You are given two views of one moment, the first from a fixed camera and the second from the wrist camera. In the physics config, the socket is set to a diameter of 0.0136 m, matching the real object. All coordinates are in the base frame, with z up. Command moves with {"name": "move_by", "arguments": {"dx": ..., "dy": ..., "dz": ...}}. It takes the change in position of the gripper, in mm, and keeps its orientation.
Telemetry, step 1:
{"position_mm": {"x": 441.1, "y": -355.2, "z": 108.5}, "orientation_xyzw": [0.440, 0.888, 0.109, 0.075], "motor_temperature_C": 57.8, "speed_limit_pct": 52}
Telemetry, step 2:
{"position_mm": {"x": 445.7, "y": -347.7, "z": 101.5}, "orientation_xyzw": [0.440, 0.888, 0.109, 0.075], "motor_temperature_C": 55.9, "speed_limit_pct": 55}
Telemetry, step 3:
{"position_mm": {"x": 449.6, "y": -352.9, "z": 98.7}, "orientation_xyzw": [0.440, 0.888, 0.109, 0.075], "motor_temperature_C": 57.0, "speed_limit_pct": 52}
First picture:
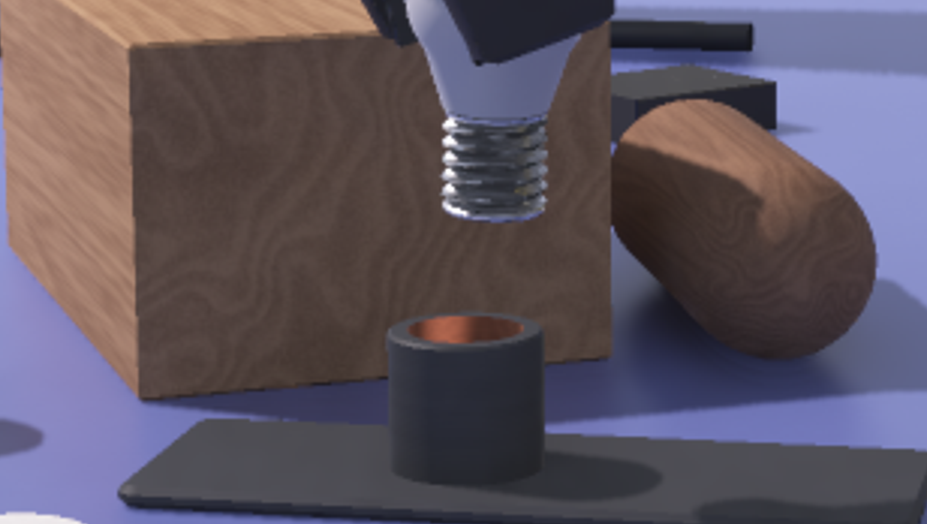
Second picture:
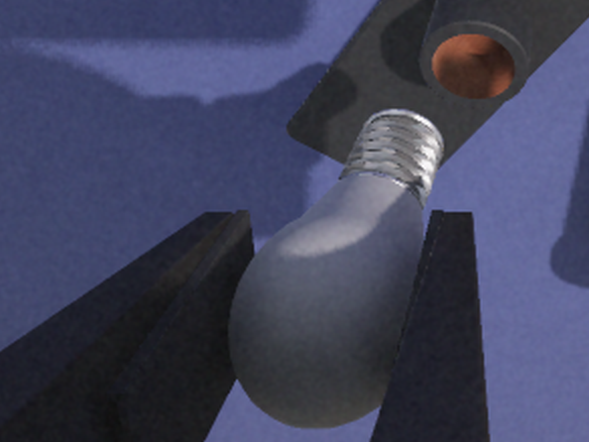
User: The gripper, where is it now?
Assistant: {"x": 449.6, "y": -352.9, "z": 98.7}
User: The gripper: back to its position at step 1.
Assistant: {"name": "move_by", "arguments": {"dx": -8.5, "dy": -2.3, "dz": 9.8}}
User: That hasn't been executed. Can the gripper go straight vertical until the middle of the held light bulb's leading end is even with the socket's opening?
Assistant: {"name": "move_by", "arguments": {"dx": 0.0, "dy": 0.0, "dz": -15.5}}
